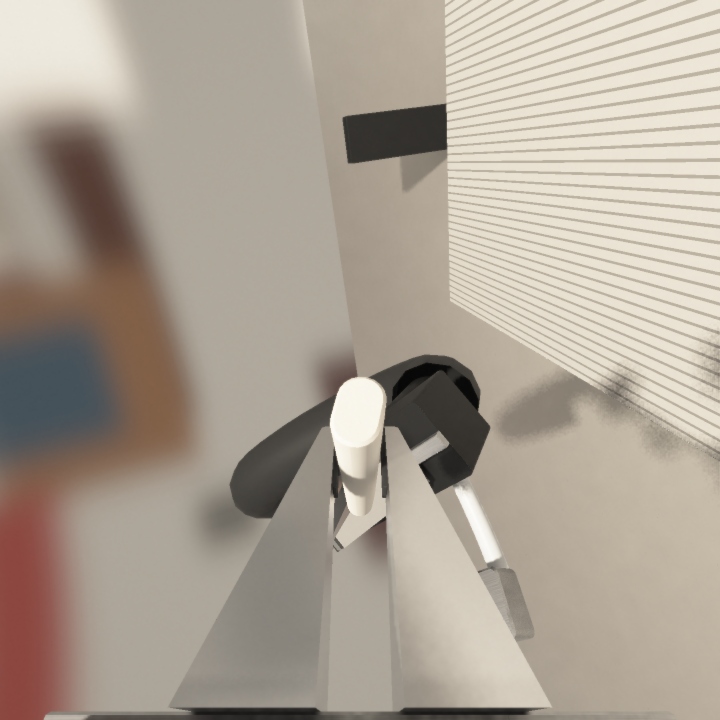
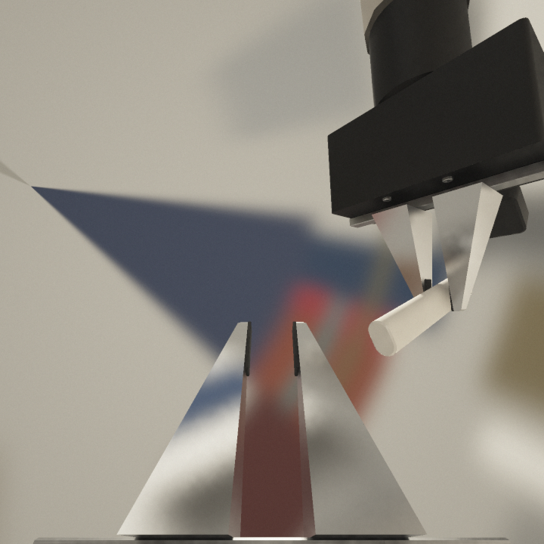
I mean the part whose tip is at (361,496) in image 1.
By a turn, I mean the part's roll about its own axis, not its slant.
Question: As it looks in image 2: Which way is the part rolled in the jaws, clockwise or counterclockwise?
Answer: Counterclockwise
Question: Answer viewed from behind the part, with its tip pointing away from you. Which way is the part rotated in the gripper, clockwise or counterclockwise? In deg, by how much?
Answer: Clockwise, 13°
